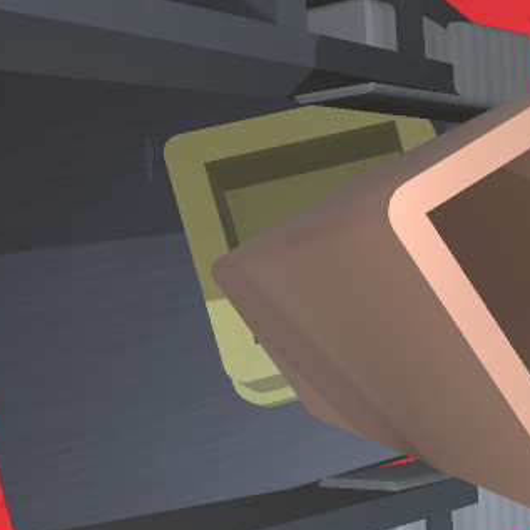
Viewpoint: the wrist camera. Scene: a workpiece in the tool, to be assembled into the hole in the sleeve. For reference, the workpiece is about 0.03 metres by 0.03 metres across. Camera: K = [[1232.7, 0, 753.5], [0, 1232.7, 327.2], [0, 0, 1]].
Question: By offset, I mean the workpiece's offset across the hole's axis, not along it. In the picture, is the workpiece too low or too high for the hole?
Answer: It's too low in the picture.

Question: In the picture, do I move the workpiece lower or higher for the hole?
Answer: Move it higher in the picture.

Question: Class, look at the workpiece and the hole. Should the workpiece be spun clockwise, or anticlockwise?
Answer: clockwise

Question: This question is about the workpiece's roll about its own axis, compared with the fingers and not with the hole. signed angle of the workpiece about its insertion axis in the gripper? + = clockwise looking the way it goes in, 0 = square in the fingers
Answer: -30°

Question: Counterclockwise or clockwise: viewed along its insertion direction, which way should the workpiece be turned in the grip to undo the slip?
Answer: It should be turned clockwise in the grip.

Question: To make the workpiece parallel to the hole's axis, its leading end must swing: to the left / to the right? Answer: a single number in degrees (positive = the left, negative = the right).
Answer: -15

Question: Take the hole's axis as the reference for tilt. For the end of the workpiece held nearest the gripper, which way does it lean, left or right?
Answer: right

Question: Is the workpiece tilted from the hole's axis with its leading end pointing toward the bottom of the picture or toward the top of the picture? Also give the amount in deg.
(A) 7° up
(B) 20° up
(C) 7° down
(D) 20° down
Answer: A

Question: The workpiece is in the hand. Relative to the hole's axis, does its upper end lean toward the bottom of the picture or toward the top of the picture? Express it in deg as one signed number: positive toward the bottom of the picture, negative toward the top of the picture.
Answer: +7

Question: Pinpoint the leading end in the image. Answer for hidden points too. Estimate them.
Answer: [343, 294]

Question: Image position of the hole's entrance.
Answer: [326, 229]

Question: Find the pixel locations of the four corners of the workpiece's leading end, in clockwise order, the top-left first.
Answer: [204, 266], [369, 168], [469, 320], [317, 423]

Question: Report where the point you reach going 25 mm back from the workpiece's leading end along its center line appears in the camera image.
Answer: [376, 292]

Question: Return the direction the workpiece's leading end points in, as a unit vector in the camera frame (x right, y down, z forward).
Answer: [-0.48, -0.01, 0.88]

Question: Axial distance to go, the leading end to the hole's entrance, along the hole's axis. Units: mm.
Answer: Hard to tell from nearly end-on: roughly 0 to 14 mm. A side view would settle it.

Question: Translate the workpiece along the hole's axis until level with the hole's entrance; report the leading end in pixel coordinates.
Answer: [346, 300]

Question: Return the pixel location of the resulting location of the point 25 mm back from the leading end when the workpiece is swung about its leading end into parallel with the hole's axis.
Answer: [329, 266]

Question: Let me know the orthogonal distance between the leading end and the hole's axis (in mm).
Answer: 12
